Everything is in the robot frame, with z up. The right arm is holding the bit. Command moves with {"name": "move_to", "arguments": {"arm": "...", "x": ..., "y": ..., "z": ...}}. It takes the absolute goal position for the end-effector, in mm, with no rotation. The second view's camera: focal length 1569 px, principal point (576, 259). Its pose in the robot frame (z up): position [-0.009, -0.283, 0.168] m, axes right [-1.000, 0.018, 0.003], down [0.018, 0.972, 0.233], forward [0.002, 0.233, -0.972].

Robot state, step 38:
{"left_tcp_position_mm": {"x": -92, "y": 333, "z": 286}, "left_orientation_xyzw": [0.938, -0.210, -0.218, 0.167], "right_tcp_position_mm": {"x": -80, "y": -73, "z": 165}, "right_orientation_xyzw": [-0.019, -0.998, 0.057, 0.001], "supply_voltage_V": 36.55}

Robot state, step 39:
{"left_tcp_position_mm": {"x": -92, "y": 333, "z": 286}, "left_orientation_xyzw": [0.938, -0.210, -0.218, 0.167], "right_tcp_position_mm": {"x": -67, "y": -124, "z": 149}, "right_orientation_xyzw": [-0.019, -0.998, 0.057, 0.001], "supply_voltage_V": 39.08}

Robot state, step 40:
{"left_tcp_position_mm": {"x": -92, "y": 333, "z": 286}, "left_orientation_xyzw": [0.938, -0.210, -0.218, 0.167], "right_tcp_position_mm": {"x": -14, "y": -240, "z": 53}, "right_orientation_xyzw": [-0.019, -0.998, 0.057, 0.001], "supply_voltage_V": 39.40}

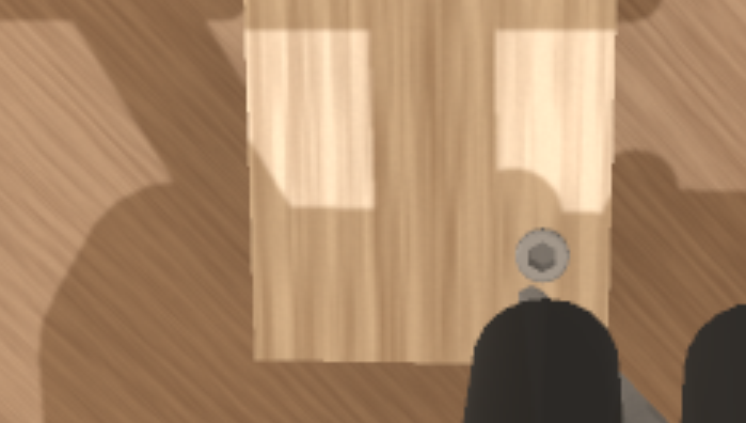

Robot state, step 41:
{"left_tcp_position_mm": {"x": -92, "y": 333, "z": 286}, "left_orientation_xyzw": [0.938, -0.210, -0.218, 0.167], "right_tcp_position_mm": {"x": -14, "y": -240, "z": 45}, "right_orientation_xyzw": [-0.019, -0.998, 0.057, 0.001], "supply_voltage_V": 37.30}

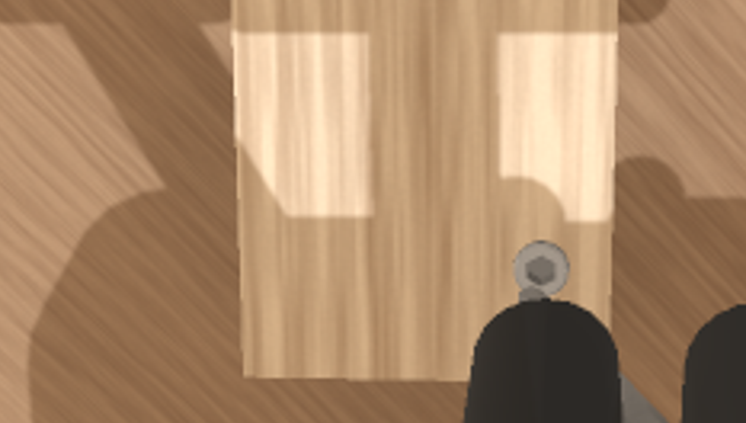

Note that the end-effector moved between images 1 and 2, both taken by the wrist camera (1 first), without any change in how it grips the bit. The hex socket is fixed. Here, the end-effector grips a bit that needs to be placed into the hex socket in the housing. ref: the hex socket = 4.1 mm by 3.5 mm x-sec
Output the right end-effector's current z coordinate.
45 mm
